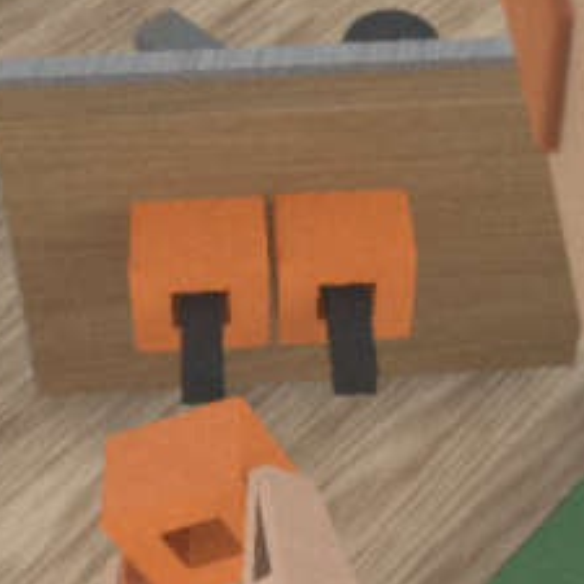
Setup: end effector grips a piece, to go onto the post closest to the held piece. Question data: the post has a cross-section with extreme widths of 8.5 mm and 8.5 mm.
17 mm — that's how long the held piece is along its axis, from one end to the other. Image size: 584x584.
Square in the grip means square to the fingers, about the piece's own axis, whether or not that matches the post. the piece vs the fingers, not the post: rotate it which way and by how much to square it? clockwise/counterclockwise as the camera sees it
counterclockwise, 26°
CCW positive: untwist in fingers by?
+26°
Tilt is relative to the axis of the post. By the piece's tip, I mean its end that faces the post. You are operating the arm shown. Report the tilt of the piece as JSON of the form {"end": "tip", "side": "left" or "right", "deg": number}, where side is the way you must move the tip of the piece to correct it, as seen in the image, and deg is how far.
{"end": "tip", "side": "left", "deg": 3}
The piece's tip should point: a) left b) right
a
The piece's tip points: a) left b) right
b
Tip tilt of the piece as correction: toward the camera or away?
As correction, the tip should be tilted 6° toward the camera.
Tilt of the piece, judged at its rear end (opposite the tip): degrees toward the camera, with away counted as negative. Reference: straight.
6°
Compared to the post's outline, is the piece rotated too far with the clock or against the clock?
against
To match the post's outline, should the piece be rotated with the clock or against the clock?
with
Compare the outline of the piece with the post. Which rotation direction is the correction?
Clockwise
